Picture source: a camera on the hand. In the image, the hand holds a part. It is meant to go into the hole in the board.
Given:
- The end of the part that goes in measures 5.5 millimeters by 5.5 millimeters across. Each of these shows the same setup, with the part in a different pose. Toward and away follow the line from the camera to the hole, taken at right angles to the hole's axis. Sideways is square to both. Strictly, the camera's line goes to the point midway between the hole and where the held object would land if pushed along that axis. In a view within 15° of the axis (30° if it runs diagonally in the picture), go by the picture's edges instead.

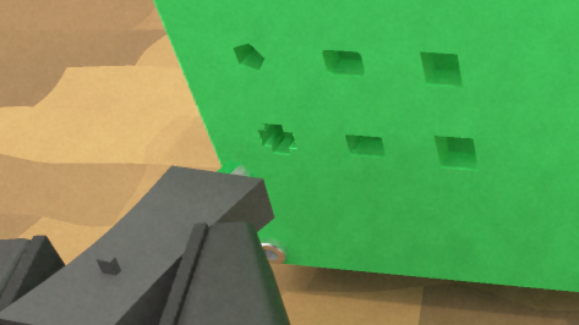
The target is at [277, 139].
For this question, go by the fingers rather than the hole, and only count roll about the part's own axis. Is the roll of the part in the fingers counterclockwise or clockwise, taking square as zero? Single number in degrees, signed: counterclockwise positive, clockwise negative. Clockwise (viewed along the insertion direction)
-1.8
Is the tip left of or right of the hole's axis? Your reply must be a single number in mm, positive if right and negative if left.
-1.4
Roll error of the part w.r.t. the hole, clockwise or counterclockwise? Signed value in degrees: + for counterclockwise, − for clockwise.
0.0
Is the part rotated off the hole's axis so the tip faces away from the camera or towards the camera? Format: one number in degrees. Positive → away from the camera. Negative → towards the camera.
+0.8
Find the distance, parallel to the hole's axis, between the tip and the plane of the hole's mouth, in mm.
13.2 mm

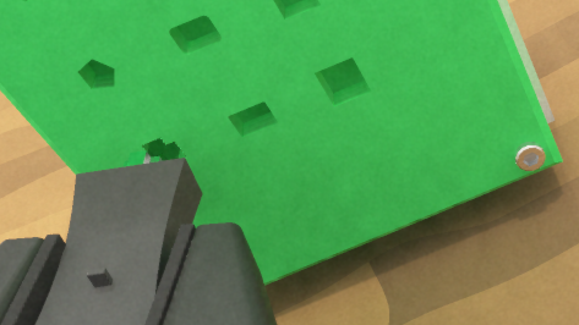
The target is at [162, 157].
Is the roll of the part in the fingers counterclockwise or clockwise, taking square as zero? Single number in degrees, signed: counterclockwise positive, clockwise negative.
+0.8
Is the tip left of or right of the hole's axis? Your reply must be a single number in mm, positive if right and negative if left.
-2.2
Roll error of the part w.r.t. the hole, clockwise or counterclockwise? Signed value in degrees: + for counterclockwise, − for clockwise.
-13.1
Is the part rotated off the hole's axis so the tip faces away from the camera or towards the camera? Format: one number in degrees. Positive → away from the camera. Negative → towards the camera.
-7.2
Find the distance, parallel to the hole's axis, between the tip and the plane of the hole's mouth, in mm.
4.9 mm

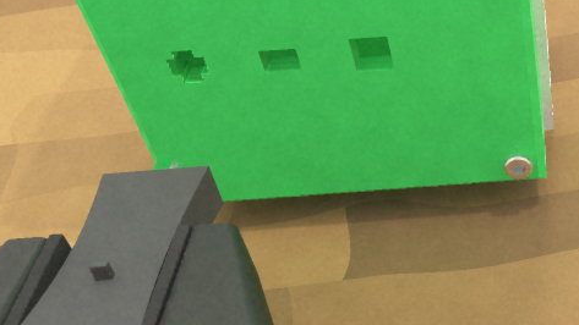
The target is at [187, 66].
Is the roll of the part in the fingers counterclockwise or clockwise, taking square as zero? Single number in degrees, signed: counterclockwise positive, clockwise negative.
0.0
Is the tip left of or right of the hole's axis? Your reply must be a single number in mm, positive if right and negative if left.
+4.0
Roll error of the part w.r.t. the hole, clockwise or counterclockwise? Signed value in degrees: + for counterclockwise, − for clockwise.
0.0
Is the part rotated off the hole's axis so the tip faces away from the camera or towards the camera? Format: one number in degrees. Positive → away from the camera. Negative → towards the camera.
+3.8
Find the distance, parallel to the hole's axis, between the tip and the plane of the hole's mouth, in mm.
24.7 mm

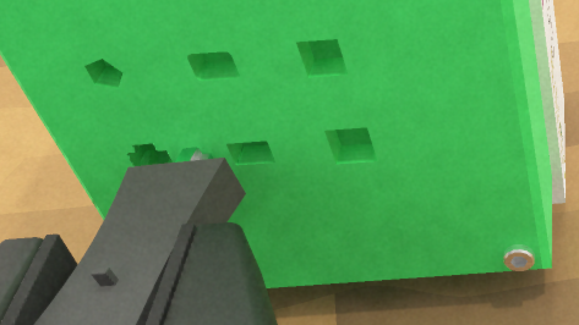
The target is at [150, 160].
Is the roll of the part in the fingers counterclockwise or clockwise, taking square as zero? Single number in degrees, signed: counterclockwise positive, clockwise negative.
+7.3
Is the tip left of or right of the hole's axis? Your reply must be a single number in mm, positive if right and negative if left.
+6.3
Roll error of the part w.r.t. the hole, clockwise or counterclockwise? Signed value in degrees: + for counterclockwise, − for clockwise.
+5.5
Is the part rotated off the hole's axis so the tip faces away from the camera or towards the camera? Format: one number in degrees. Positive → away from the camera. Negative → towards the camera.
-3.4
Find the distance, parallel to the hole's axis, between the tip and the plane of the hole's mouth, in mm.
0.4 mm

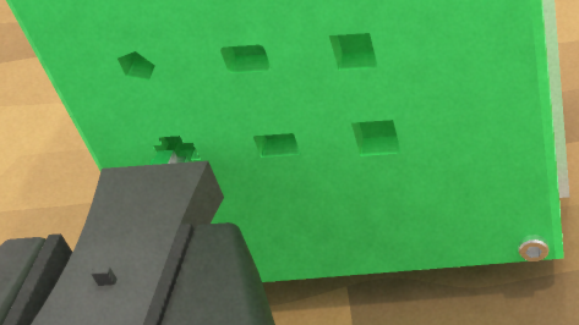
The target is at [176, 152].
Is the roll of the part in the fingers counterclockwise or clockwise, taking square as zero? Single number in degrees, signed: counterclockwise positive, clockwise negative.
0.0
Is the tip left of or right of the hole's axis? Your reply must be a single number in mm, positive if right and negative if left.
0.0
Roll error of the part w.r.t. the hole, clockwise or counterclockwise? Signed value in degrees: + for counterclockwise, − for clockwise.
0.0
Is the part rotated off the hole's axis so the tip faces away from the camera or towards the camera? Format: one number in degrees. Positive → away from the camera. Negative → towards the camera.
0.0
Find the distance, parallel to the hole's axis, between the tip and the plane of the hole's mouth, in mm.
2.8 mm

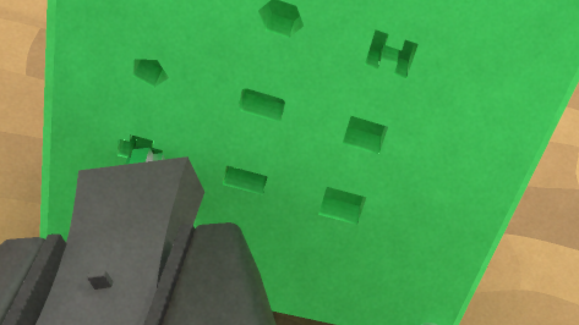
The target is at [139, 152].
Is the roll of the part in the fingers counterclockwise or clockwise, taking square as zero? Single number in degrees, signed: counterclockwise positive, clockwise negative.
-0.1
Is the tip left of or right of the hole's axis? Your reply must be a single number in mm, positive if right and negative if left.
+1.6
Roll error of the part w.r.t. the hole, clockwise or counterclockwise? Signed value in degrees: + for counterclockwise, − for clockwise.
+26.2
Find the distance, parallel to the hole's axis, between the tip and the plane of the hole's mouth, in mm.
2.4 mm

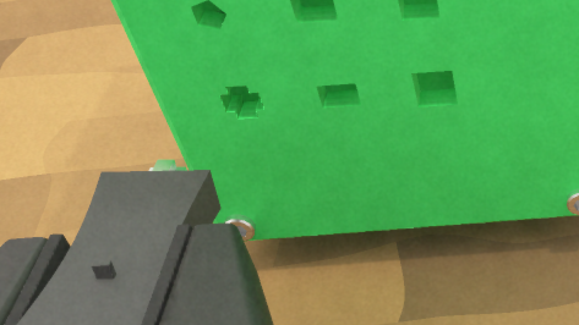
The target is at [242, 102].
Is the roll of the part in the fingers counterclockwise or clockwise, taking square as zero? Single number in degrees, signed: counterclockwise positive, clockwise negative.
-4.6
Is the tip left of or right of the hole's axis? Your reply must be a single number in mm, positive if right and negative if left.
-6.4
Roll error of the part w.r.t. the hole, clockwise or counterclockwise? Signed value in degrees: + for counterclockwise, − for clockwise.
-4.7
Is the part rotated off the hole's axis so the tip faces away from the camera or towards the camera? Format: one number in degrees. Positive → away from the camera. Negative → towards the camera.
+5.0
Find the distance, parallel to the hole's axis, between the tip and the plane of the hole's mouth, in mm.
12.1 mm

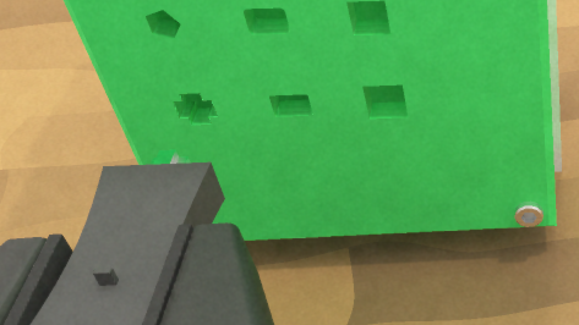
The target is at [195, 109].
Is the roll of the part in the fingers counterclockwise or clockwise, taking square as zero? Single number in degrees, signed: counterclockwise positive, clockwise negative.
-2.2
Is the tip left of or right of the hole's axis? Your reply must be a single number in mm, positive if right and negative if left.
0.0
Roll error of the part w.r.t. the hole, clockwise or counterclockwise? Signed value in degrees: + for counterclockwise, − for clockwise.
0.0
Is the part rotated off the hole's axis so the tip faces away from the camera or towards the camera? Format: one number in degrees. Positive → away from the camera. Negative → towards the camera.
-0.2
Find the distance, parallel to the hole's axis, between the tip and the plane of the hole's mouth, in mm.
15.1 mm
